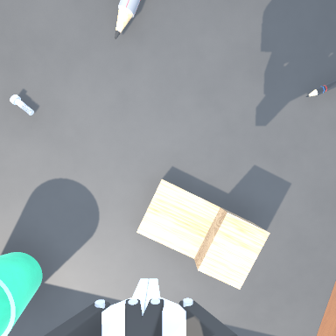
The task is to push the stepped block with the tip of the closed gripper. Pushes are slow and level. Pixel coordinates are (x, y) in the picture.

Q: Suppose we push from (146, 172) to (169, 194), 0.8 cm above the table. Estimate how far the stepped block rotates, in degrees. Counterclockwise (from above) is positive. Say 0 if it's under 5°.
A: 0
